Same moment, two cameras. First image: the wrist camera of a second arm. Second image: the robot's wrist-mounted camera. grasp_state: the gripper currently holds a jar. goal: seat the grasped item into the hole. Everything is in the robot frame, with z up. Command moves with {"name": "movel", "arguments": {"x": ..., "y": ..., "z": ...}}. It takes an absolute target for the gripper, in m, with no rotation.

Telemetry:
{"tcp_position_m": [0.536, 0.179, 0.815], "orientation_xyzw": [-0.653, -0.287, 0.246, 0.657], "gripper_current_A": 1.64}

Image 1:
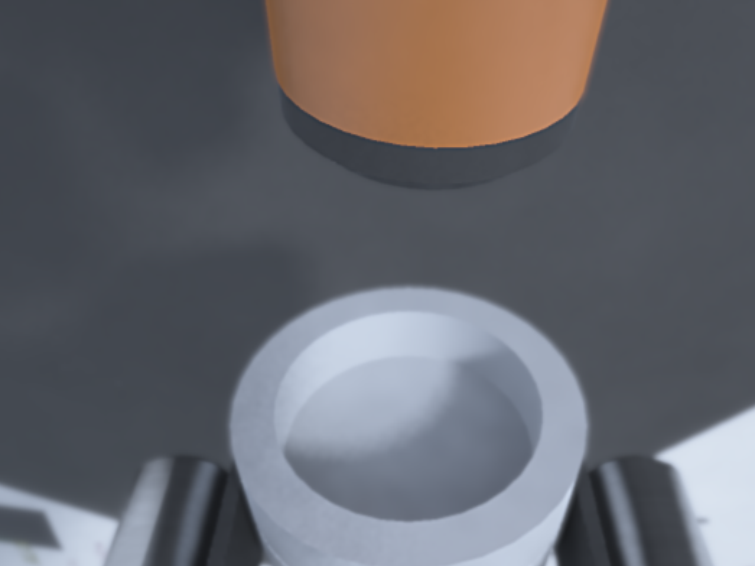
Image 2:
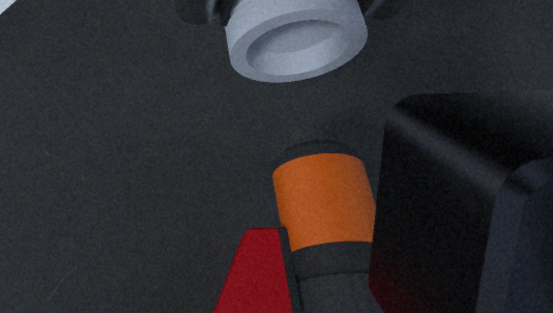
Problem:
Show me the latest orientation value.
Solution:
[-0.653, -0.287, 0.246, 0.657]
